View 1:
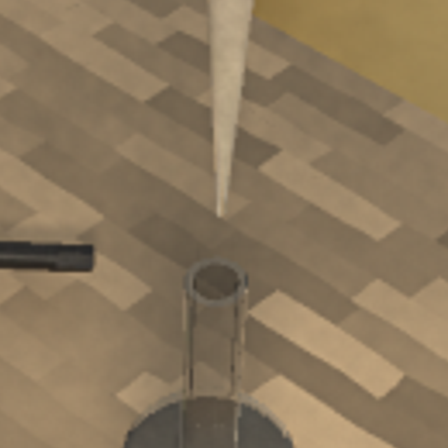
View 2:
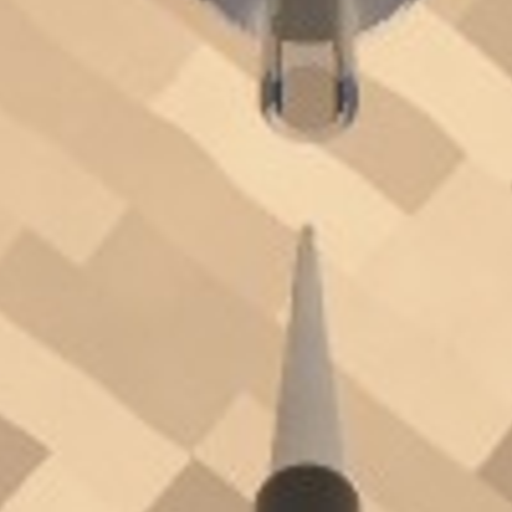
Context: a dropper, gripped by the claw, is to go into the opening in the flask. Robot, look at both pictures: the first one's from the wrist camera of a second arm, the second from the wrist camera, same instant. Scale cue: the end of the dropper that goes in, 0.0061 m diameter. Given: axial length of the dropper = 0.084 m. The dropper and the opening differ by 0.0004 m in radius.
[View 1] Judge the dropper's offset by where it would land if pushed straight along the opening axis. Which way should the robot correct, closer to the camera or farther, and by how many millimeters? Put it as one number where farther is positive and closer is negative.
+4 mm

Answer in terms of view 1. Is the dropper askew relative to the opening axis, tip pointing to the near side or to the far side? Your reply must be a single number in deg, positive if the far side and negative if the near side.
0
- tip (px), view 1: (220, 213)
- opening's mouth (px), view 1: (215, 281)
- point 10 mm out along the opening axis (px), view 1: (217, 239)
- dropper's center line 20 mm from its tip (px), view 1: (225, 111)
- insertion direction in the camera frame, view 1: [0.15, 0.53, 0.83]
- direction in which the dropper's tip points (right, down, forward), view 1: [0.15, 0.53, 0.83]
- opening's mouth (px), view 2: (308, 98)
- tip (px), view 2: (307, 229)
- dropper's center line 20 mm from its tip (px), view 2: (307, 338)
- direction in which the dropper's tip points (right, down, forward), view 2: [0.00, -0.37, 0.93]
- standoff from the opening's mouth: 20 mm
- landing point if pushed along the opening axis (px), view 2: (307, 136)
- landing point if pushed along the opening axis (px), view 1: (216, 302)

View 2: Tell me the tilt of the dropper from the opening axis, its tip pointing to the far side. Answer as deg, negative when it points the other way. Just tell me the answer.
0
